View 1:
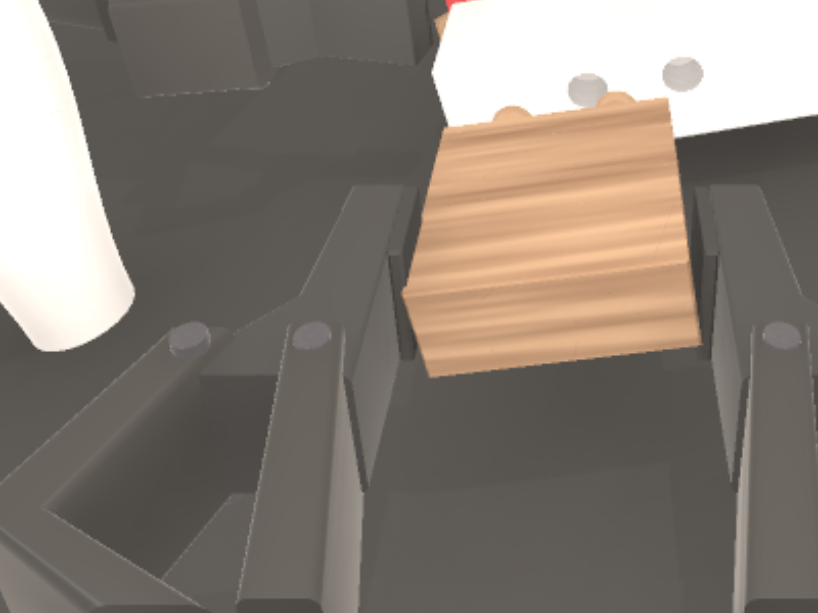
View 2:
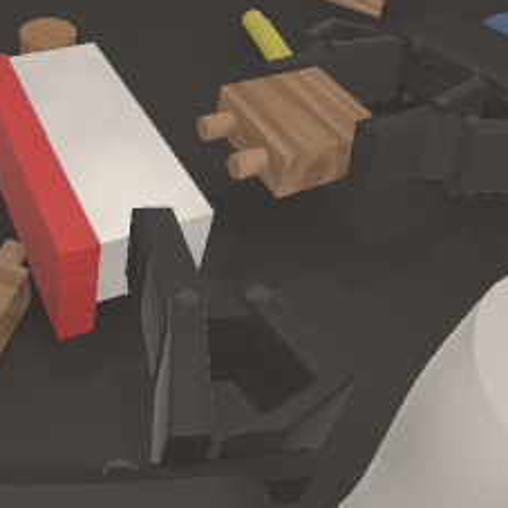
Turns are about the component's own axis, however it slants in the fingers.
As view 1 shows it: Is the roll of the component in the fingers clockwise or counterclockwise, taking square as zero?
counterclockwise
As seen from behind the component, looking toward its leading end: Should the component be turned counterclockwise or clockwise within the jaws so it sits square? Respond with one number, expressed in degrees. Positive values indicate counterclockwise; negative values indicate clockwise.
-9
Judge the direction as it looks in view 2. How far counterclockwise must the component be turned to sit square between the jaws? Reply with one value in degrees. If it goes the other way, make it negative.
9
